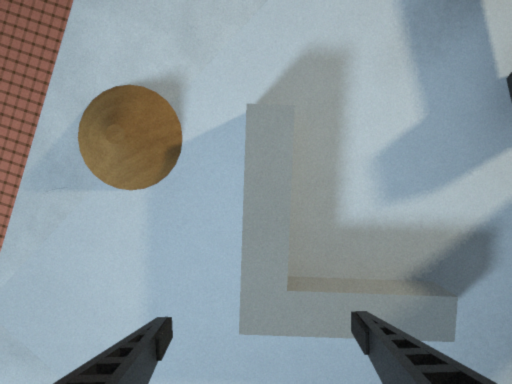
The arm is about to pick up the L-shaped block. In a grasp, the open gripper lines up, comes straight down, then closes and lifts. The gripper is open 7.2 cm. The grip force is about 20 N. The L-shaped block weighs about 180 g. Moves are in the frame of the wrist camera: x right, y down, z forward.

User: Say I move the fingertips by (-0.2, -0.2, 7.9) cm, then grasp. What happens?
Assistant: It's held firmly, and lifts cleanly.
